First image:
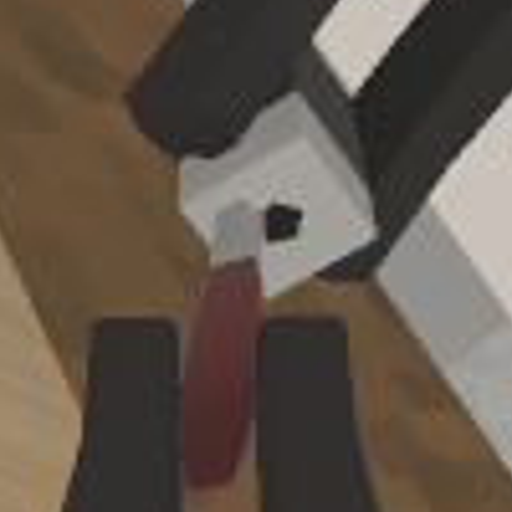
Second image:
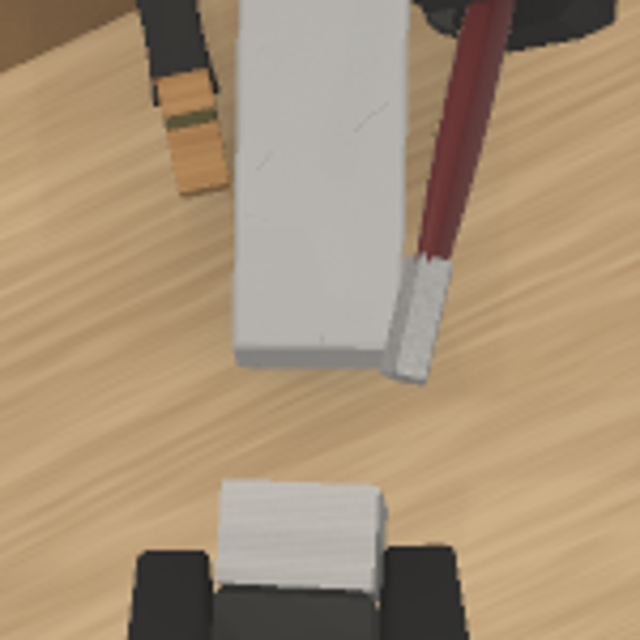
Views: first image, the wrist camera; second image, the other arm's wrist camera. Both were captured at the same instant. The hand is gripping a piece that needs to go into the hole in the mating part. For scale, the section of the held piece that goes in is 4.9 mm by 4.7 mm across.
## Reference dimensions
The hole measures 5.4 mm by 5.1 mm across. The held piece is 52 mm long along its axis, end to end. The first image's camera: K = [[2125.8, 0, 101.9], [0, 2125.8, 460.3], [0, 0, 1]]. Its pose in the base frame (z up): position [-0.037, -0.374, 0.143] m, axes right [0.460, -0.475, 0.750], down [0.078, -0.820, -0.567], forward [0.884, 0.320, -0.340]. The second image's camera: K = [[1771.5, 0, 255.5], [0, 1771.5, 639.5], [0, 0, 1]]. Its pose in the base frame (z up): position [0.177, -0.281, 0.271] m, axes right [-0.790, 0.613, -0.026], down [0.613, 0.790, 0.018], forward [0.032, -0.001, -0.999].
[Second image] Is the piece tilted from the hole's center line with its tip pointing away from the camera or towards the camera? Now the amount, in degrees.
Away, 1°
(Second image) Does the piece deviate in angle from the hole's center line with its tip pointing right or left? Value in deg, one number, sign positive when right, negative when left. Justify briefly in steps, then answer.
Tip at (404, 378)
30 mm back along its center line: (472, 86)
If it were straight, that would be at (421, 81)
The difference has a component of 51.0 px right
At about 10.09 px/mm, that's 51.0 / 10.09 = 5.1 mm
Its tail end leans asin(5.1 / 30) = 10° that way, so its tip points left
Answer: -10
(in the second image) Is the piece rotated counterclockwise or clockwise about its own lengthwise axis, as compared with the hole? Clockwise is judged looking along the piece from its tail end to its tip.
Clockwise
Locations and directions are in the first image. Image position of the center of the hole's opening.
(279, 223)
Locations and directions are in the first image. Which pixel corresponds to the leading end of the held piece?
(239, 221)
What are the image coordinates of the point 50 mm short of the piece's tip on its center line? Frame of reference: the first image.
(211, 466)
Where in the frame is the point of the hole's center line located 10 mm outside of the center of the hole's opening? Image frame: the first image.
(284, 273)
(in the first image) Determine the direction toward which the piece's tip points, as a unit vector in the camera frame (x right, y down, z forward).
[0.10, -0.49, 0.87]
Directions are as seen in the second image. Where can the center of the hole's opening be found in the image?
(307, 494)
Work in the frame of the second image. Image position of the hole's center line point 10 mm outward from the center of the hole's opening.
(313, 394)
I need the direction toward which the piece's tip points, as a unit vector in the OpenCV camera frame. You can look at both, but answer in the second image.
[-0.23, 0.97, -0.03]
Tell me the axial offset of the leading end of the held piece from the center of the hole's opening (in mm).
11.9 mm
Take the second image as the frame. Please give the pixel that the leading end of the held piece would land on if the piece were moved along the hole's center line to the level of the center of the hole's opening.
(397, 497)
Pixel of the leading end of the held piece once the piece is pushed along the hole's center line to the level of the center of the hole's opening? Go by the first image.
(234, 162)
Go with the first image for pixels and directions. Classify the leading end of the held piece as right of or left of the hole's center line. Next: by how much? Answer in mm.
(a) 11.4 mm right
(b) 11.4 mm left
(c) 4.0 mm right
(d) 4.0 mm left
d
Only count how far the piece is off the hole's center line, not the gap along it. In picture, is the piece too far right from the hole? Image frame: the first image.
No
